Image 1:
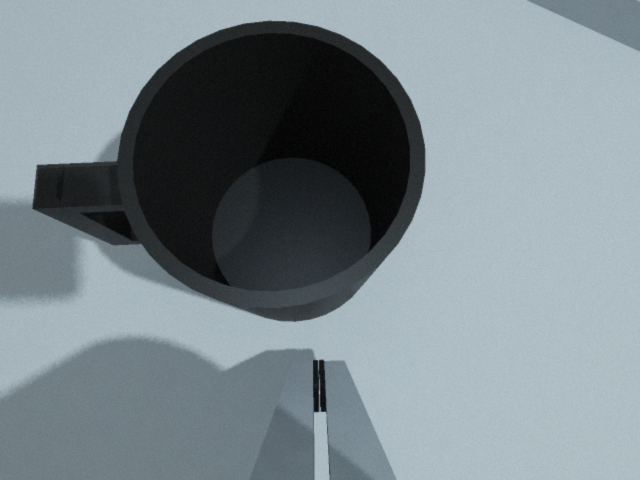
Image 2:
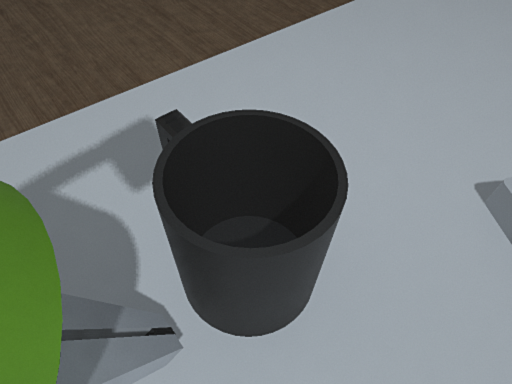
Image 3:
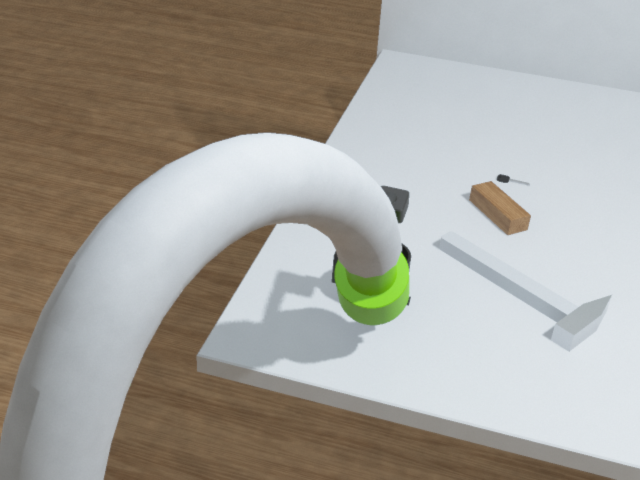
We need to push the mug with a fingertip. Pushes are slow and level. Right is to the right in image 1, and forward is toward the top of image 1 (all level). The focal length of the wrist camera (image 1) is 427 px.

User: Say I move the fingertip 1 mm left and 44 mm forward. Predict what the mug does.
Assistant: It slides, and turns counterclockwise by about 15° (seen from above).

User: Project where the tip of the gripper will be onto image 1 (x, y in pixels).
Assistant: (315, 247)

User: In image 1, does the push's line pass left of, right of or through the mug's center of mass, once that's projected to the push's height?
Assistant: Right of it

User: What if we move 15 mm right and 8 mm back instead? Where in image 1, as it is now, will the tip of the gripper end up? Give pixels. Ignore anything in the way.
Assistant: (362, 398)
